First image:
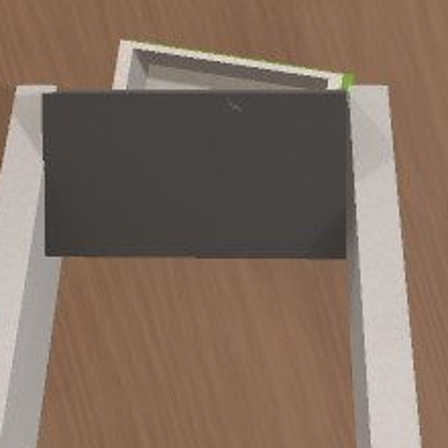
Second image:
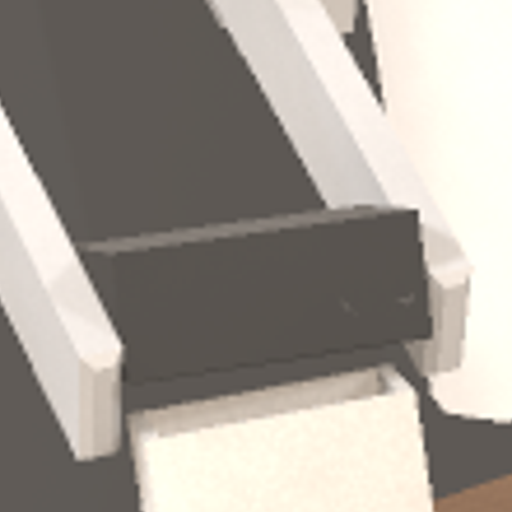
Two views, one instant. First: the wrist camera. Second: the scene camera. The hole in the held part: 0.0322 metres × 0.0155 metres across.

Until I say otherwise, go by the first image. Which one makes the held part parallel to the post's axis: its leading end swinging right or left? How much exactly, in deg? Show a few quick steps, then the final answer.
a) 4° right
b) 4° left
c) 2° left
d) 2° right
Leading end at (209, 163)
10 mm back along its center line: (198, 171)
If it were straight, that would be at (204, 161)
The difference has a component of 5.5 px left
At about 8.01 px/mm, that's 5.5 / 8.01 = 0.7 mm
Its back end leans asin(0.7 / 10) = 4° that way, so its leading end points right
Final answer: b

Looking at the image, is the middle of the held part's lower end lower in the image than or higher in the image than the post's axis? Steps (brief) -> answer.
Leading end at (209, 163), post at (223, 108)
Gap along the axis ≈ 3.7 mm
Pushed straight on, it lands at (210, 164)
Its miss has a component of 55.7 px down in the image
Scale that way ≈ 7.24 px/mm
Offset = 55.7 / 7.24 = 7.7 mm
Final answer: Lower

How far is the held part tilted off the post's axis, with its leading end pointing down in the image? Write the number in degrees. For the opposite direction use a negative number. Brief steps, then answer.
Leading end at (209, 163)
10 mm back along its center line: (198, 171)
If it were straight, that would be at (204, 161)
The difference has a component of 9.5 px down in the image
At about 8.03 px/mm, that's 9.5 / 8.03 = 1.2 mm
Its back end leans asin(1.2 / 10) = 7° that way, so its leading end points up in the image
Final answer: -7

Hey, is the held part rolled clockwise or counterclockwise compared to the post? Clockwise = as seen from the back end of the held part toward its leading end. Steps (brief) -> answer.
Across its leading end, its midline runs from (208, 89) to (209, 237)
Matched to the post, that would run from (220, 90) to (198, 236)
So it's rolled about 9° counterclockwise
Final answer: Counterclockwise

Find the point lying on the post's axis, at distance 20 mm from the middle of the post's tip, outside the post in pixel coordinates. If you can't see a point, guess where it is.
(214, 96)

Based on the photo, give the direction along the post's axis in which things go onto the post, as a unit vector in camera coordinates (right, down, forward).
[0.01, 0.06, 1.00]

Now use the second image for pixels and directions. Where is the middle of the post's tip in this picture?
(269, 402)

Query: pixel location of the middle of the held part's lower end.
(257, 356)

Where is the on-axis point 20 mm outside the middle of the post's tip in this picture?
(242, 233)

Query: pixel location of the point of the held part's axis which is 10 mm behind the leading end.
(245, 271)

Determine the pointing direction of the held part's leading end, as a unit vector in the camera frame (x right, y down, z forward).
[0.11, 0.98, 0.15]

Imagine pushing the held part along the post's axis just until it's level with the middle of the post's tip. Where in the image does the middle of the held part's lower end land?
(262, 387)

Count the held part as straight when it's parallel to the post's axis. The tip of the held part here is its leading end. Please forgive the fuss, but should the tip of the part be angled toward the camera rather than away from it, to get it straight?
No
